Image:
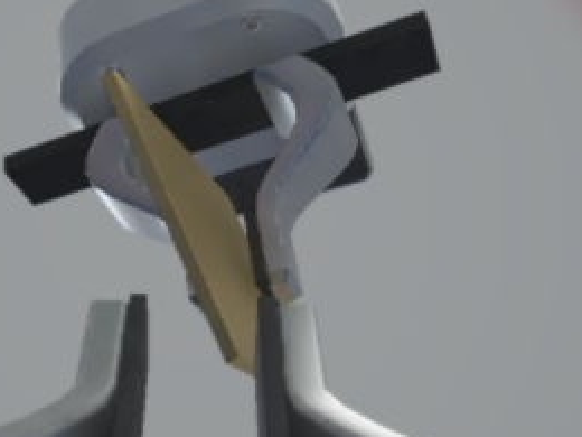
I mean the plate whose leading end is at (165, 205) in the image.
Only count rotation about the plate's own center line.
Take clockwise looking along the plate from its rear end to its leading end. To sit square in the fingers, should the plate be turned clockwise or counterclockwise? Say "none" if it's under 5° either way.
Counterclockwise
